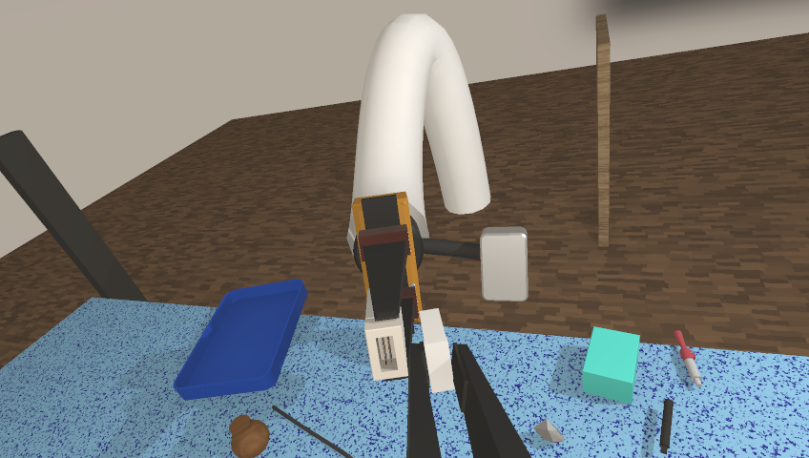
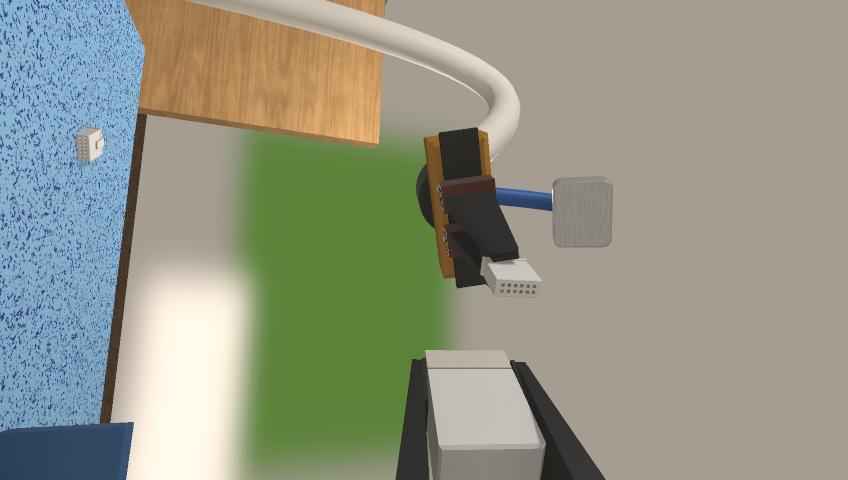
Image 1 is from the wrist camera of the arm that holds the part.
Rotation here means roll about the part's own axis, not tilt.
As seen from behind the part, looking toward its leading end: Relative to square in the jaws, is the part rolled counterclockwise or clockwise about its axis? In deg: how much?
Counterclockwise, 11.9°
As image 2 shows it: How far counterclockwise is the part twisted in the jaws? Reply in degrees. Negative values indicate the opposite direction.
-11.9
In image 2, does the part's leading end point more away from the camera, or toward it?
Toward
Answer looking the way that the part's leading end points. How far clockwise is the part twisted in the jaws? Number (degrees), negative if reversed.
-11.9
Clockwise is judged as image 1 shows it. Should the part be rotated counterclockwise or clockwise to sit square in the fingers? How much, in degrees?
Clockwise, 11.9°
